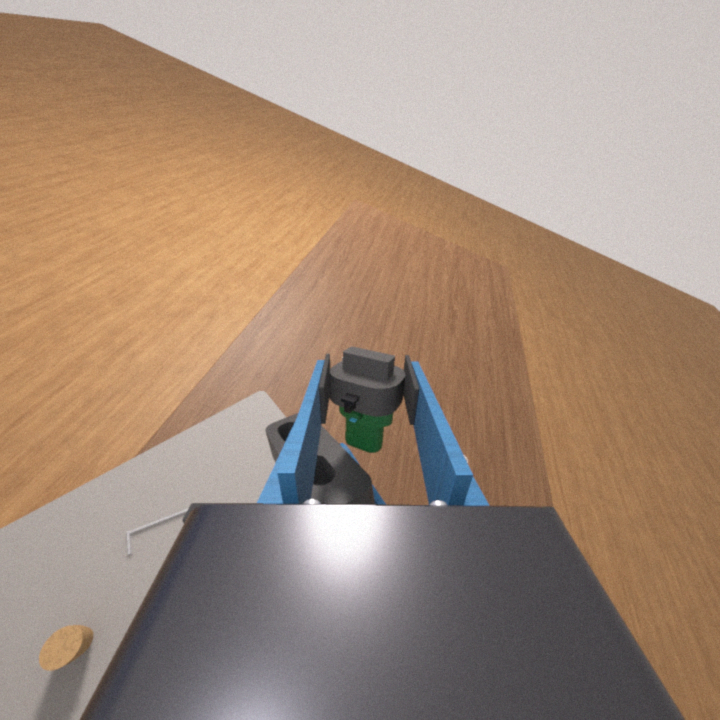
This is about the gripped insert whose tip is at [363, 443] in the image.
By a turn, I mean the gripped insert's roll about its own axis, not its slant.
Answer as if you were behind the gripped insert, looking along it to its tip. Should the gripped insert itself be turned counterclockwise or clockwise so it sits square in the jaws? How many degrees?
27° counterclockwise
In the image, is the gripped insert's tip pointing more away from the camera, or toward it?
away
